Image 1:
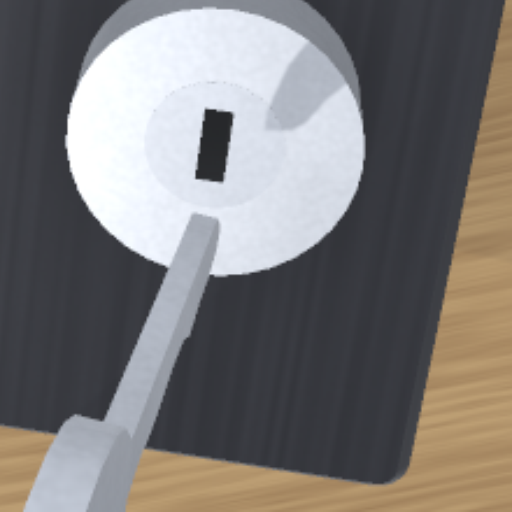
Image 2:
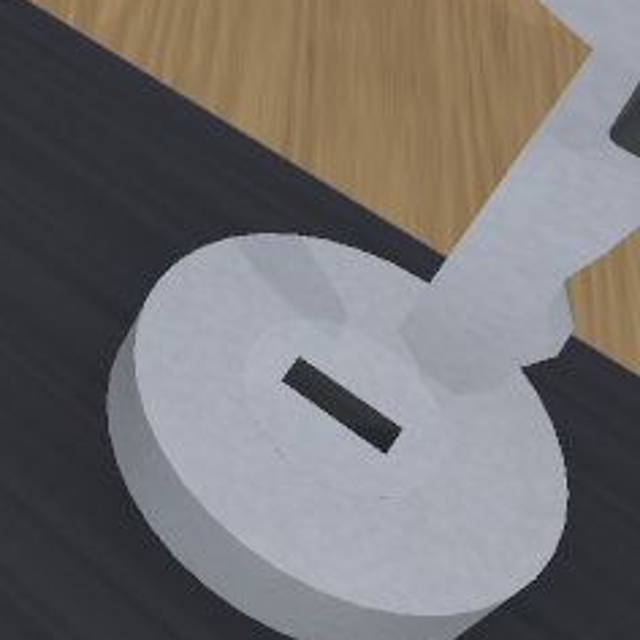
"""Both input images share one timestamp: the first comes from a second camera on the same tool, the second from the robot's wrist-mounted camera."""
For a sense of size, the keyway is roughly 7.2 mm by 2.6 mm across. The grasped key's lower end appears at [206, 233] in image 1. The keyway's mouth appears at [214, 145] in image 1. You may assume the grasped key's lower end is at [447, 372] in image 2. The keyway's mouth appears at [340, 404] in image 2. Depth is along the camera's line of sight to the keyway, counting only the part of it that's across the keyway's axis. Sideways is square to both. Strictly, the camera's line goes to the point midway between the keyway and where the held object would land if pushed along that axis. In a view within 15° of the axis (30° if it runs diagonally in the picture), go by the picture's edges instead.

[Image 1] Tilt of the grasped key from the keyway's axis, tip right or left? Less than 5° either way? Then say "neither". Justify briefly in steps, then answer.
Tip at [206, 233]
30 mm back along its center line: [117, 460]
If it were straight, that would be at [182, 491]
The difference has a component of 68.0 px left
At about 15.45 px/mm, that's 68.0 / 15.45 = 4.4 mm
Its rear end leans asin(4.4 / 30) = 8° that way, so its tip points right
Answer: Right
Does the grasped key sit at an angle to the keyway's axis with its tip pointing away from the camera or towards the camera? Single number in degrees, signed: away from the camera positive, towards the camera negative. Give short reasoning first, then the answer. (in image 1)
If it were straight, the grasped key would be seen about 33° from end-on
It's seen about 31° from end-on
Its rear end leans 33 - 31 = 2° towards the camera, so its tip points away from the camera
Answer: +2
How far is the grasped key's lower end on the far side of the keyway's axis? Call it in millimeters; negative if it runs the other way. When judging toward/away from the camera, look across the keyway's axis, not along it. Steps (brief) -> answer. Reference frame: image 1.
Image 1: tip at [206, 233], keyway at [214, 145]
Image 2: tip at [447, 372], keyway at [340, 404]
Let g be the gap along the axis, d the offset away from image 1's camera, and s the offset to the right in image 1
s ≈ 0.1 mm
In image 1 it looks 7.2 mm out along the axis: 0.49 g + 0.87 d = 7.2
In image 2 it looks 3.1 mm across the axis (right is positive): 0.99 d - 0.1 s = 3.1
Solving: g = 9.1 mm, d = 3.1 mm
Answer: +3.1
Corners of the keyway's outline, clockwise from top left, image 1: [204, 107], [234, 112], [223, 182], [194, 178]
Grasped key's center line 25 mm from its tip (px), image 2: [610, 172]
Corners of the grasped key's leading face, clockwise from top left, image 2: [438, 349], [472, 370], [456, 395], [422, 373]
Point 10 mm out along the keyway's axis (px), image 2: [399, 334]
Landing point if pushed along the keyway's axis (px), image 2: [388, 435]
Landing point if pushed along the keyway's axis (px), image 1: [212, 176]
